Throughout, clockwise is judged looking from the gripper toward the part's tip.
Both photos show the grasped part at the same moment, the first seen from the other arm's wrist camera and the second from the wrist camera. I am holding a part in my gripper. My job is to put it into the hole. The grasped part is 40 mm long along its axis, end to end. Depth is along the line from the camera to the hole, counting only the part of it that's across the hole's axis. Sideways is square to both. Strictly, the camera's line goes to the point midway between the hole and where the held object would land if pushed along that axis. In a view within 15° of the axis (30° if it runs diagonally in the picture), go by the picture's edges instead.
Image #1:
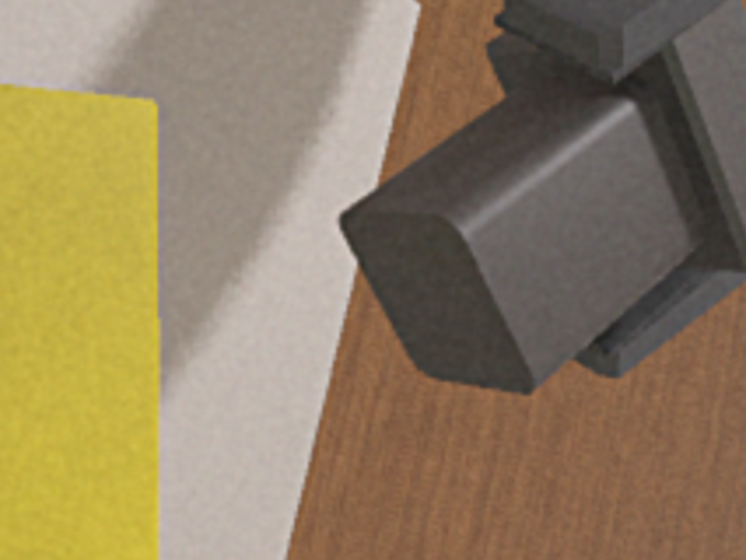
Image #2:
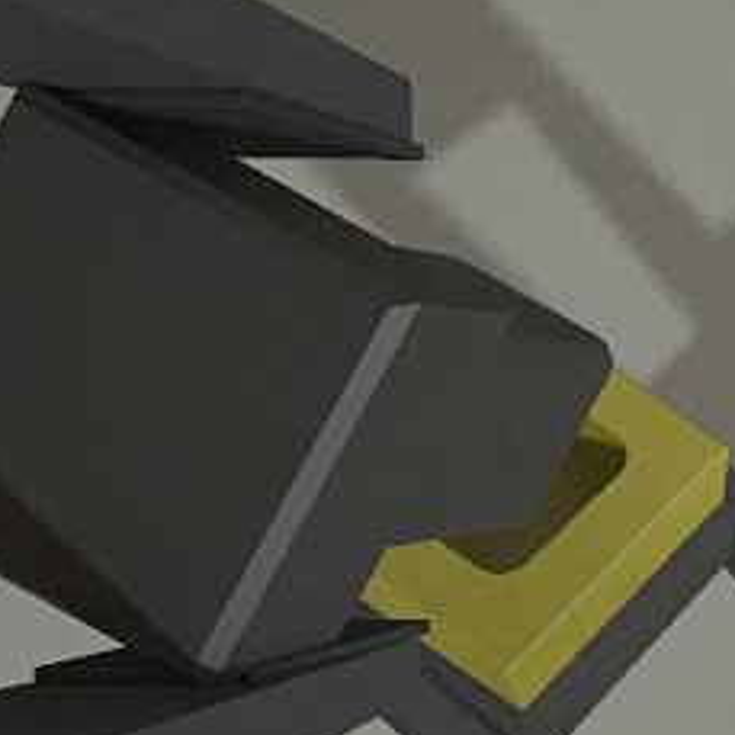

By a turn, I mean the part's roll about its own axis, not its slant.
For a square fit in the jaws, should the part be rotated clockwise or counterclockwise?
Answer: Counterclockwise
